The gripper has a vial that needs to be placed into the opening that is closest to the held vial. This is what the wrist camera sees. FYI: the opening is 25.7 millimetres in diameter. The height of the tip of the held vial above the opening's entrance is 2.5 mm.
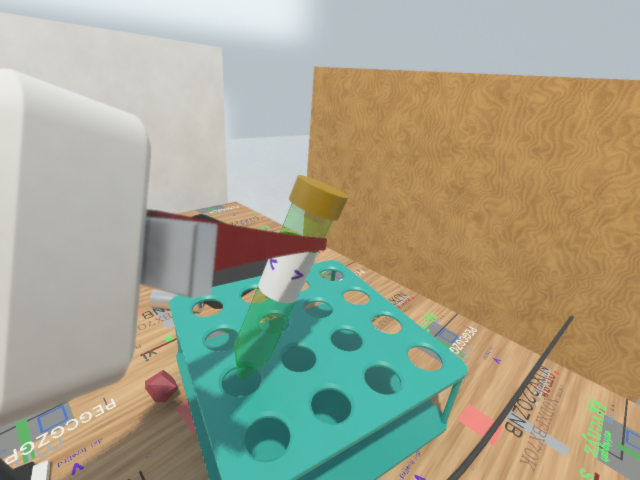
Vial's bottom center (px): (241, 375)
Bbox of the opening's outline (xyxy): [221, 363, 261, 395]
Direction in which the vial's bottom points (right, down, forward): [-0.39, 0.88, 0.27]
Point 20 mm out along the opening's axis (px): (241, 356)
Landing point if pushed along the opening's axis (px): (241, 378)
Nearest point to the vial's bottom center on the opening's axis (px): (241, 375)
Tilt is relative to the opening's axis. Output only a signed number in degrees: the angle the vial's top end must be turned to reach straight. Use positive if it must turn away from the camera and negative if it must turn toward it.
-3
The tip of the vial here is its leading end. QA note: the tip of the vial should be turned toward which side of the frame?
Right
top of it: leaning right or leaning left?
right
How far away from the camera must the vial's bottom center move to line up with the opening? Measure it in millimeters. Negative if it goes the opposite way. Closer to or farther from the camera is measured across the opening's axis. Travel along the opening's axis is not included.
0.0
